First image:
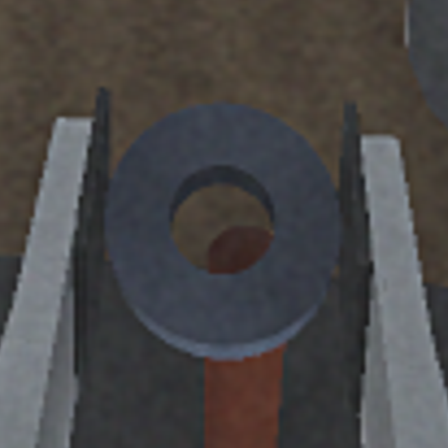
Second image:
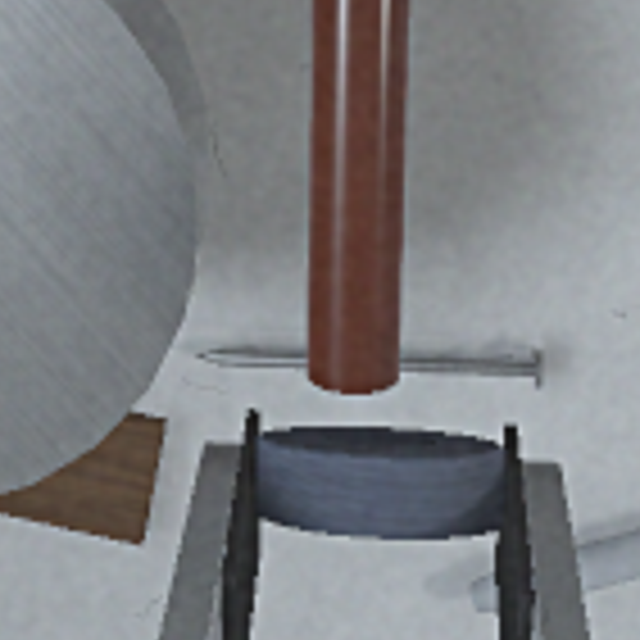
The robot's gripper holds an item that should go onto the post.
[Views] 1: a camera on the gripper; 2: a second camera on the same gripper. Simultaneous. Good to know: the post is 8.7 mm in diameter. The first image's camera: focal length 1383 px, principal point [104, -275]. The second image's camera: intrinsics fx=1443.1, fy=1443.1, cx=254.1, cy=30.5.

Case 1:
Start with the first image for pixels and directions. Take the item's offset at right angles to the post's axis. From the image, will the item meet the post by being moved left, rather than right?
No

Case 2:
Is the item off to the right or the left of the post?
It's off to the left.

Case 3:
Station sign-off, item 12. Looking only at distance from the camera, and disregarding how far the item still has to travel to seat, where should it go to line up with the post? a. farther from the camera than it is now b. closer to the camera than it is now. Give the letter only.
a

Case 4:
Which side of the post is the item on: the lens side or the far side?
the lens side

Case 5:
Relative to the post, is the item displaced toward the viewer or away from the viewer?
Toward the viewer

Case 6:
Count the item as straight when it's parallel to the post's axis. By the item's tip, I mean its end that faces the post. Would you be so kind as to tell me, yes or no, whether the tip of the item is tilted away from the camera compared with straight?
Yes

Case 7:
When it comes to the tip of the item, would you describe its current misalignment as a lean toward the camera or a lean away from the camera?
Away
